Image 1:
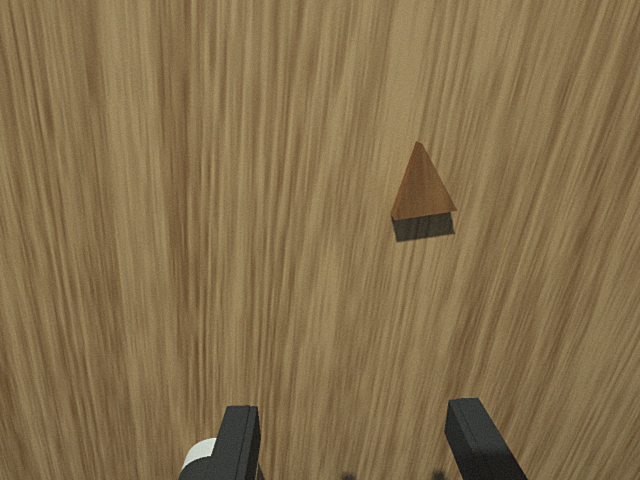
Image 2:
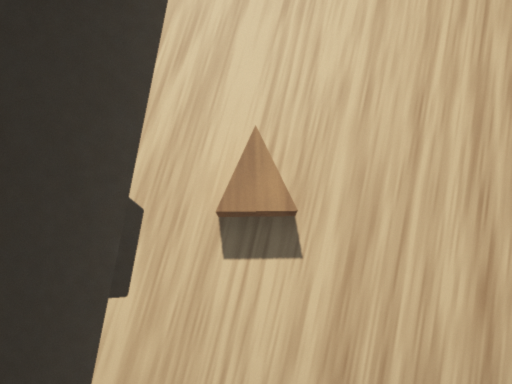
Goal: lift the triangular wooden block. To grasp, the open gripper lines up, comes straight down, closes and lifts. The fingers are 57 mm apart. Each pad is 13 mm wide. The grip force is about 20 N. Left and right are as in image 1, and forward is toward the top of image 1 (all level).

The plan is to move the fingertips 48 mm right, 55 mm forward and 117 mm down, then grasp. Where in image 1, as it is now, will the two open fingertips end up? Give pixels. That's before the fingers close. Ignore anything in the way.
[368, 170] and [470, 167]

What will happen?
It's held firmly, and lifts cleanly.
